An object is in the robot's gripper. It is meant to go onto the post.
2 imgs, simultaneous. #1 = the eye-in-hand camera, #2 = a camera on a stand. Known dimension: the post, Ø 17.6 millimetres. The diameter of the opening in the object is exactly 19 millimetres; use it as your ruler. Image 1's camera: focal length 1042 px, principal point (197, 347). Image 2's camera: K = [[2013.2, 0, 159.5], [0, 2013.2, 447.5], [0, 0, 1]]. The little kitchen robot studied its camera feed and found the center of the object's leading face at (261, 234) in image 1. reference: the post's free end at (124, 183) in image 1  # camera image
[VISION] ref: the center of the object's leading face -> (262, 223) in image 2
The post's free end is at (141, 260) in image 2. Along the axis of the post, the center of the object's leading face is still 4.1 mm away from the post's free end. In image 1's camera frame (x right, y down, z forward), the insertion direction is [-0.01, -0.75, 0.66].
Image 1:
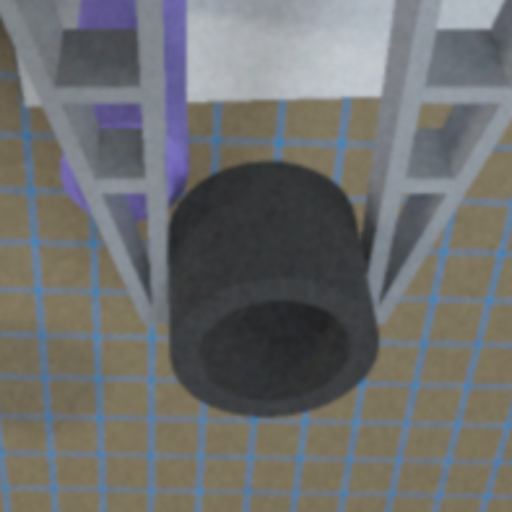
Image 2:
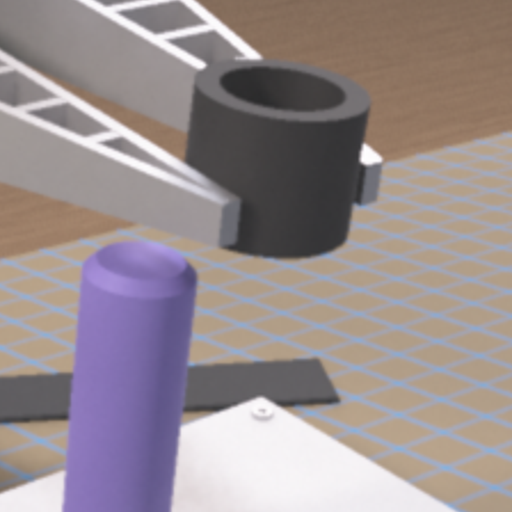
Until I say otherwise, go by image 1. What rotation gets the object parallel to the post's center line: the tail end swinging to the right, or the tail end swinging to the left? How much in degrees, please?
1 degree left

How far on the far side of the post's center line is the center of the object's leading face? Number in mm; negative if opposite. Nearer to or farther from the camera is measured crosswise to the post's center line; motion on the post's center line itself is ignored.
+6.0

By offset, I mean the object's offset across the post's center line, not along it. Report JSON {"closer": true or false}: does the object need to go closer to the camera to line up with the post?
{"closer": true}

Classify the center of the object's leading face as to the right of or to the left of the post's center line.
right

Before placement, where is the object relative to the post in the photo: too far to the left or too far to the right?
It's too far to the right.
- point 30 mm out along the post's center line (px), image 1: (115, 348)
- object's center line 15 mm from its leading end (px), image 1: (270, 313)
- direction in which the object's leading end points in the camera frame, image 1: [-0.03, -0.75, 0.66]
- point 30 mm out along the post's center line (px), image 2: (160, 69)
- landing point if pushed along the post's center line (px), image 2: (259, 248)
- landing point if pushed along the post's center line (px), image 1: (260, 214)

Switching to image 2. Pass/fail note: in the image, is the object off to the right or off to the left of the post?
Off to the right

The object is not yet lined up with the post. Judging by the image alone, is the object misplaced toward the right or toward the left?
Toward the right
